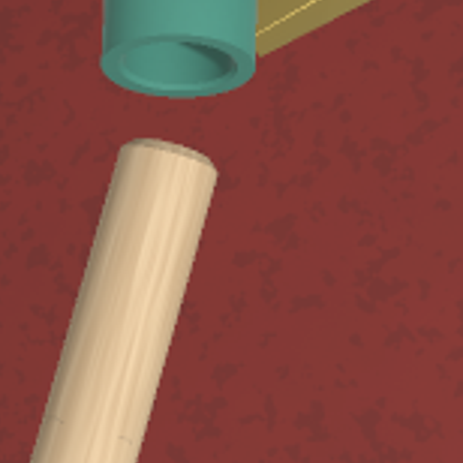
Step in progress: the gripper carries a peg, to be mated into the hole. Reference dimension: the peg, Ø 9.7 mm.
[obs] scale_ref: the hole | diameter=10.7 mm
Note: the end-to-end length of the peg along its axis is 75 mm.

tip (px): (172, 150)
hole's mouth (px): (177, 67)
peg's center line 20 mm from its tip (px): (116, 346)
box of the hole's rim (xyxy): [123, 44, 232, 88]
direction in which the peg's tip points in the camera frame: [0.28, -0.95, 0.10]
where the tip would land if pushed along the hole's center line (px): (174, 77)
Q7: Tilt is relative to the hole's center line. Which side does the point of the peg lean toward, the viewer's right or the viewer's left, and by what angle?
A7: The viewer's right, 14°
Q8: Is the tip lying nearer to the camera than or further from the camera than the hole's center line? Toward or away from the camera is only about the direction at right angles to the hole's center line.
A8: further
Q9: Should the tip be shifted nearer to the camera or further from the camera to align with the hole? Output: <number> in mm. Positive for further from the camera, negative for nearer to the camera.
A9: -2.6
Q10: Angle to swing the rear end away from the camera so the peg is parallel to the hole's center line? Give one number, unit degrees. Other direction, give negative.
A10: -12
